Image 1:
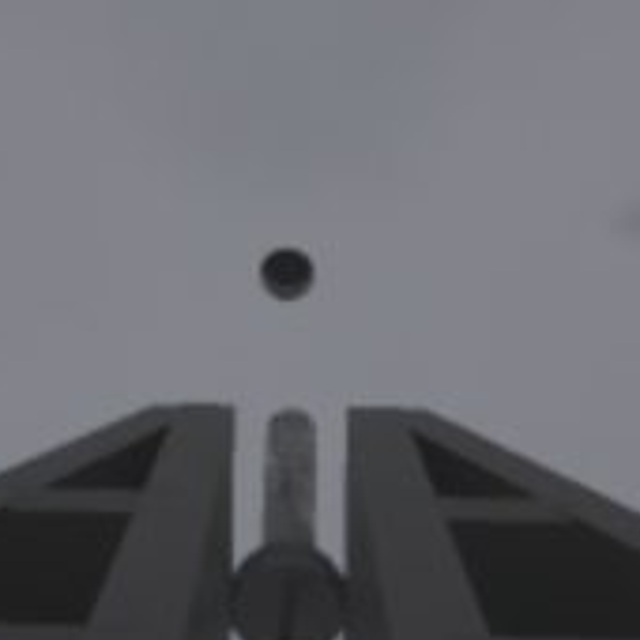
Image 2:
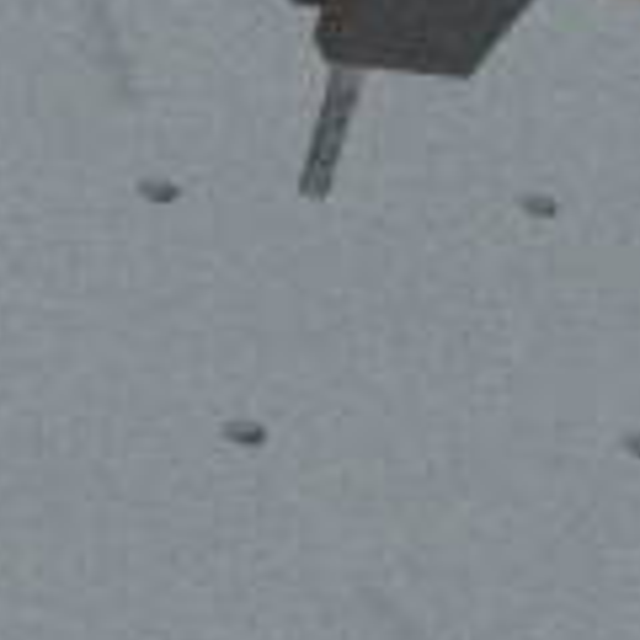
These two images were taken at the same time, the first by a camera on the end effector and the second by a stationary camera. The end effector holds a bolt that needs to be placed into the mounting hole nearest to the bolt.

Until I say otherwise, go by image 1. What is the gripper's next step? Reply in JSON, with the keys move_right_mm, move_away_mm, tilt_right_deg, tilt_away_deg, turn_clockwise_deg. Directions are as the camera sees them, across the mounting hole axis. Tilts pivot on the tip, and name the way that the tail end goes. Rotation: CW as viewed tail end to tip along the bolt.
{"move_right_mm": -0.5, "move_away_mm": -0.3, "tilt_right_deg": 0, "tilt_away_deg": 0, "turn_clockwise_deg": 0}
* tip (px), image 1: [291, 429]
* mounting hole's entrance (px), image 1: [286, 274]
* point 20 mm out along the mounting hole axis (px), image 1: [284, 369]
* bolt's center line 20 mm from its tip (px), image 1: [288, 583]
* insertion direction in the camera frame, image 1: [0.05, -0.24, 0.97]
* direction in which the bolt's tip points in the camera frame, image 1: [0.05, -0.24, 0.97]
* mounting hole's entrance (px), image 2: [244, 431]
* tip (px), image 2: [313, 191]
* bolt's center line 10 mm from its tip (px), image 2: [338, 103]
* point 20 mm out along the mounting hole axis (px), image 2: [292, 267]
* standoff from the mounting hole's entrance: 29.3 mm
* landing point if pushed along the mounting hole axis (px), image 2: [243, 434]
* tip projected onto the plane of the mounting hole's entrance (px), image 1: [293, 278]
